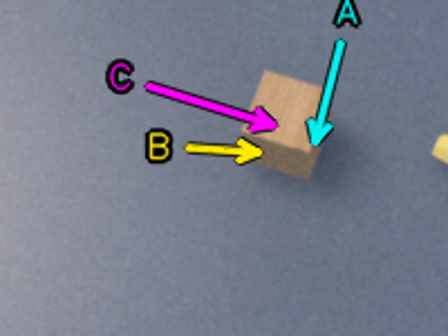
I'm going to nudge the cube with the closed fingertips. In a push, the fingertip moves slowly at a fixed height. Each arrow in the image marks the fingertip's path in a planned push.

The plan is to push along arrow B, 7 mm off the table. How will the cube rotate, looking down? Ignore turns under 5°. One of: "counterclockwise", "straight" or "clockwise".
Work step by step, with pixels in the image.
The push goes from [189, 147] to [257, 152].
In the image, it goes mostly right.
The center of mass is at [287, 125]. Projected to the push's height, it's at [287, 133].
The push's line passes below the center of mass.
Pushing right, below the center of mass, turns it counterclockwise.
Answer: counterclockwise
